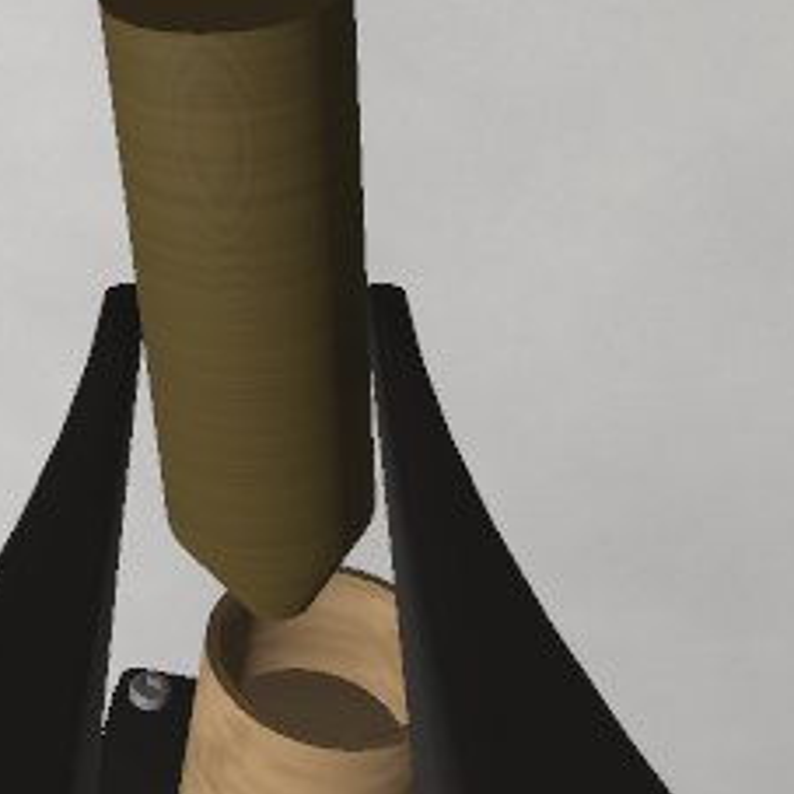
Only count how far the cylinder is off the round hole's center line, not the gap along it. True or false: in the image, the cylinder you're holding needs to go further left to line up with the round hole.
False
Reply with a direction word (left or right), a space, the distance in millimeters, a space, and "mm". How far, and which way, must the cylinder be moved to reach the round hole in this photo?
right 9.0 mm
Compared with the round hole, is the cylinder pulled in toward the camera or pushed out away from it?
Pushed out
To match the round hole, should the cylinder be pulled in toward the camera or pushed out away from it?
Pulled in
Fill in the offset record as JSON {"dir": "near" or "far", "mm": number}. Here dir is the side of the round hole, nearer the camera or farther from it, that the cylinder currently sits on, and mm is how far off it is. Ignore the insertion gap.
{"dir": "far", "mm": 5.0}
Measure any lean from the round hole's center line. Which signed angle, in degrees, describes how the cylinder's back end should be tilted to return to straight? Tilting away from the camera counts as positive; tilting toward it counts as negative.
+3°
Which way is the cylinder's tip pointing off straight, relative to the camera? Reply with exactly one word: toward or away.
away
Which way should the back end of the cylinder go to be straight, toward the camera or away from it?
Away from the camera, by 3°.
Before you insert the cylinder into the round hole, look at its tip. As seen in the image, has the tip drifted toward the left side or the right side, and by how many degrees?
The right side, 11 degrees
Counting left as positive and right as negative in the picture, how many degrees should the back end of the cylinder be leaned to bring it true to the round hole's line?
-11°
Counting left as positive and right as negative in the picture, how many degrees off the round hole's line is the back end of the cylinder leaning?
11°
